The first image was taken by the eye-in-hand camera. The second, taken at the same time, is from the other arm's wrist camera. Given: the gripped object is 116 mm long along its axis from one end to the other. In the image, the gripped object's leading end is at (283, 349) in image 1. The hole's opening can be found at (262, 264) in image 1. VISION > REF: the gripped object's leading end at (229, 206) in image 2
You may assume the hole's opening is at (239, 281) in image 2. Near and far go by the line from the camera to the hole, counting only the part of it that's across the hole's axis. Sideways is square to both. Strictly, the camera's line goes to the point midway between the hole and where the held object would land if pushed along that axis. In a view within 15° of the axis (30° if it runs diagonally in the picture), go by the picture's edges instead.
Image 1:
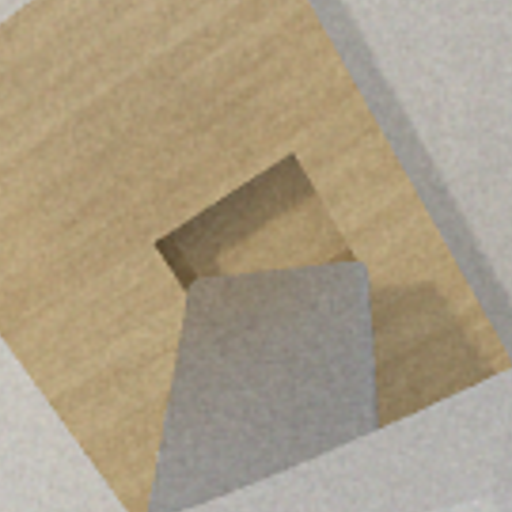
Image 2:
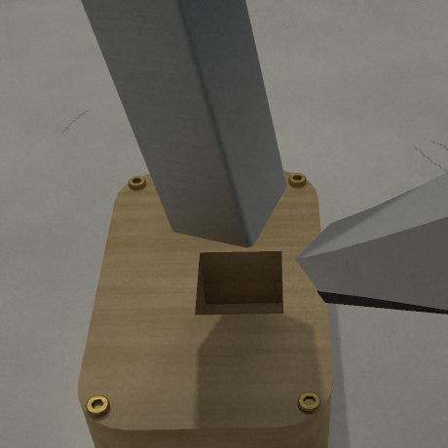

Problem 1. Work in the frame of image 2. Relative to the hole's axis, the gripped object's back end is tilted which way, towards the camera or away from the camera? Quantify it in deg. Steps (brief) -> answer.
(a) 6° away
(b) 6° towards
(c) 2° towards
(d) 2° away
If it were straight, the gripped object would be seen about 49° from end-on
It's seen about 47° from end-on
Its back end leans 49 - 47 = 2° towards the camera, so its tip points away from the camera
So: c

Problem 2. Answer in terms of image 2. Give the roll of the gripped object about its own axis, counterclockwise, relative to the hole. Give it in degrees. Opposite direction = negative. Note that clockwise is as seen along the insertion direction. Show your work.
Across its tip, its midline runs from (190, 199) to (270, 214)
Matched to the hole, that would run from (185, 213) to (274, 200)
So it's rolled about 25° clockwise
So: -25

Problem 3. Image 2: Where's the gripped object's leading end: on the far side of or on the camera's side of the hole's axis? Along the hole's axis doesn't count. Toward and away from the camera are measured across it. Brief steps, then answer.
Image 2: tip at (229, 206), hole at (239, 281)
Image 1: tip at (283, 349), hole at (262, 264)
Let g be the gap along the axis, d the offset away from image 2's camera, and s the offset to the right in image 2
s ≈ -1.2 mm
In image 2 it looks 16.5 mm out along the axis: 0.68 g + 0.73 d = 16.5
In image 1 it looks 10.1 mm out along the axis: 0.28 g - 0.91 d - 0.31 s = 10.1
Solving: g = 26.9 mm, d = -2.4 mm
So: camera's side
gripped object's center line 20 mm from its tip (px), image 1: (279, 437)
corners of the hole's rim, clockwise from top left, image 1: (153, 243), (292, 151), (372, 285), (235, 368)
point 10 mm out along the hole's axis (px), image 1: (269, 286)
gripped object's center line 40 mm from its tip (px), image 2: (182, 51)
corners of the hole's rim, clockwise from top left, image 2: (199, 252), (281, 251), (283, 313), (194, 315)
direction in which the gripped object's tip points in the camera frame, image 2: [0.17, 0.65, 0.74]
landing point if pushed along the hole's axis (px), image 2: (235, 289)
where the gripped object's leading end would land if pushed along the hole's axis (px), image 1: (265, 283)
